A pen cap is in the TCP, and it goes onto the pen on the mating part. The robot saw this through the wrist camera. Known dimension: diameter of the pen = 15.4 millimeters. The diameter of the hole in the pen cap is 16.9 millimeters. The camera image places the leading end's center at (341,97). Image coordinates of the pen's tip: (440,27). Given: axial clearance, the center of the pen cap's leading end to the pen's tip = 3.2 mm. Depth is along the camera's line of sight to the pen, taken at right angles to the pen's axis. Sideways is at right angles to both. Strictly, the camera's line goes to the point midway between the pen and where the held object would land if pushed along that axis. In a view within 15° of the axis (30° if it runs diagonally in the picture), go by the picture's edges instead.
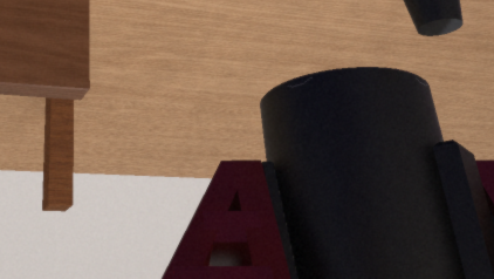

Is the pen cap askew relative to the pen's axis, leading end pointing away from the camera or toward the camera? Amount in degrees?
away, 2°

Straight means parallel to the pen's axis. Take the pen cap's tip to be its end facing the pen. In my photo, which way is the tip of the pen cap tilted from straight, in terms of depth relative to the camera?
Away from the camera

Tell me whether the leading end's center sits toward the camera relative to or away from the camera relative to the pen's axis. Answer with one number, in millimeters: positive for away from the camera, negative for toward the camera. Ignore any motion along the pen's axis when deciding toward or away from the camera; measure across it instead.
+9.3

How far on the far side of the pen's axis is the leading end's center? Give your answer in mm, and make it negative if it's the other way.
+9.3
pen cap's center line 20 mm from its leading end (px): (373,271)
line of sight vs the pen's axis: 69°
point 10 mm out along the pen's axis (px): (466,116)
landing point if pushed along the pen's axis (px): (336,73)
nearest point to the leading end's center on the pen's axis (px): (448,54)
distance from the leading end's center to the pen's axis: 15.4 mm
